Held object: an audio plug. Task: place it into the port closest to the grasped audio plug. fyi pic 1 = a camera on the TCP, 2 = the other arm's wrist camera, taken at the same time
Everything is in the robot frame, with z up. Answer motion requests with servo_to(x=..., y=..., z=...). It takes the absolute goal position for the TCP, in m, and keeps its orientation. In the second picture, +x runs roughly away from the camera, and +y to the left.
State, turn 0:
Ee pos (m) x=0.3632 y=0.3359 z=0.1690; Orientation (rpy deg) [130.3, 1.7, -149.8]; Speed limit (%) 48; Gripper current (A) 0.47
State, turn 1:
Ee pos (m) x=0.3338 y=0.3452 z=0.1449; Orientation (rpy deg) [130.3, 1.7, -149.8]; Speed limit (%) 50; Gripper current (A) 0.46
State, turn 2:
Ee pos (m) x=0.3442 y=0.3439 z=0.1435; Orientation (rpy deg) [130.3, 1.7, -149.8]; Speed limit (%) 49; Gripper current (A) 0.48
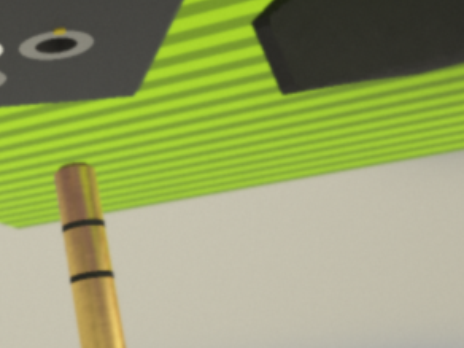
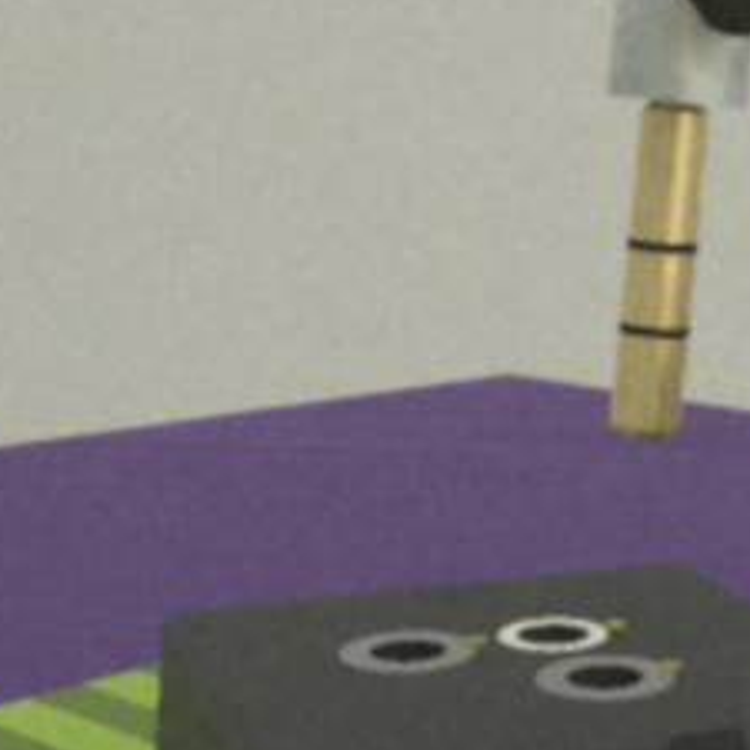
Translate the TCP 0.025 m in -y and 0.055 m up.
servo_to(x=0.3442, y=0.3189, z=0.1985)
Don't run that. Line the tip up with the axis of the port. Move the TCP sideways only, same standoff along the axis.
servo_to(x=0.3427, y=0.3463, z=0.1435)
